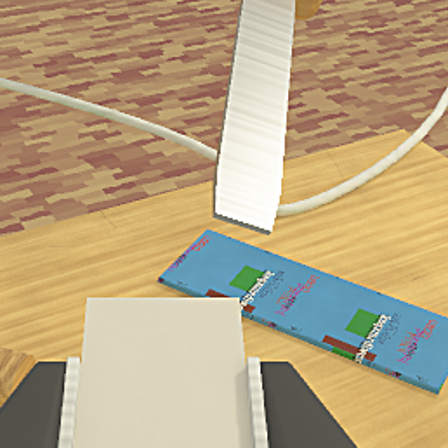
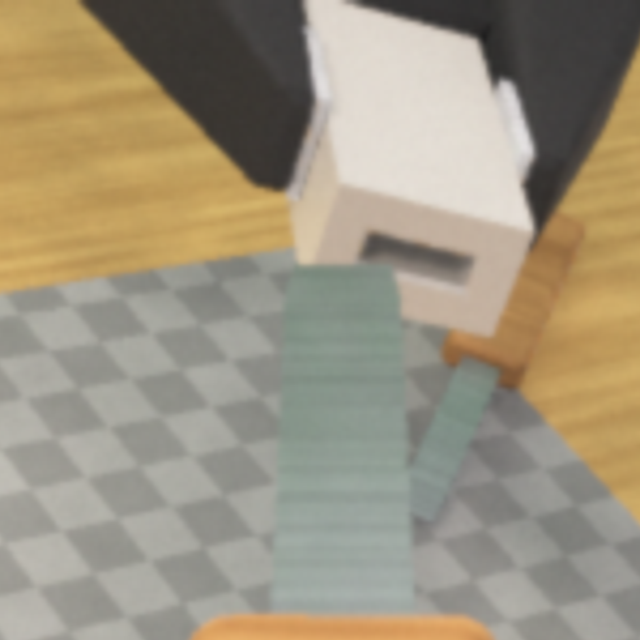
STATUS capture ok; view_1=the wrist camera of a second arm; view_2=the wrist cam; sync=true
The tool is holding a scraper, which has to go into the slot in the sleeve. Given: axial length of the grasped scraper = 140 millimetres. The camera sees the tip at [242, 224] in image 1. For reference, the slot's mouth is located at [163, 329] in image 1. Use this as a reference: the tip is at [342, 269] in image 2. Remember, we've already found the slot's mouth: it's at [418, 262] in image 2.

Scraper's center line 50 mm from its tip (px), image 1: [264, 34]
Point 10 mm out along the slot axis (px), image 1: [163, 281]
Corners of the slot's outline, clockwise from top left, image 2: [369, 234], [477, 261], [466, 290], [358, 264]
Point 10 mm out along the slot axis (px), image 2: [431, 318]
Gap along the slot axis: 15.7 mm
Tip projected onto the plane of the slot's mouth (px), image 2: [325, 180]
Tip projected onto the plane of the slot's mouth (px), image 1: [249, 298]
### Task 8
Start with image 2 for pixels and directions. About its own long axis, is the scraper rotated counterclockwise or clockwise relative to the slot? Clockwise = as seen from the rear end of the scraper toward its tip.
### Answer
Counterclockwise
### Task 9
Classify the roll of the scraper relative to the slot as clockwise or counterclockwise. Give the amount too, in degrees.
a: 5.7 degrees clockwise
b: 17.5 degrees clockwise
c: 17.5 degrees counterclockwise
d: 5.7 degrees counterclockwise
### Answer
c
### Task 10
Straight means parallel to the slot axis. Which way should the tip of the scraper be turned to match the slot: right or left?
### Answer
Left
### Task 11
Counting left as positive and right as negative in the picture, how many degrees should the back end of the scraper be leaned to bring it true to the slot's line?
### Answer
-4.1°
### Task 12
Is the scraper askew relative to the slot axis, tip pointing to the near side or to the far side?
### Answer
Far side
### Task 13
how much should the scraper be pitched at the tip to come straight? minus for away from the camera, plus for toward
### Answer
+8.6°
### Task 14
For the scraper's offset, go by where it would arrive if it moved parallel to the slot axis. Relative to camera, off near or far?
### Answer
Near
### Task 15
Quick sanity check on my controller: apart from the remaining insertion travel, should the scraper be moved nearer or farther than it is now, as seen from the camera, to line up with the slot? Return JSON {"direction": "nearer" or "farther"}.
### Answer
{"direction": "farther"}
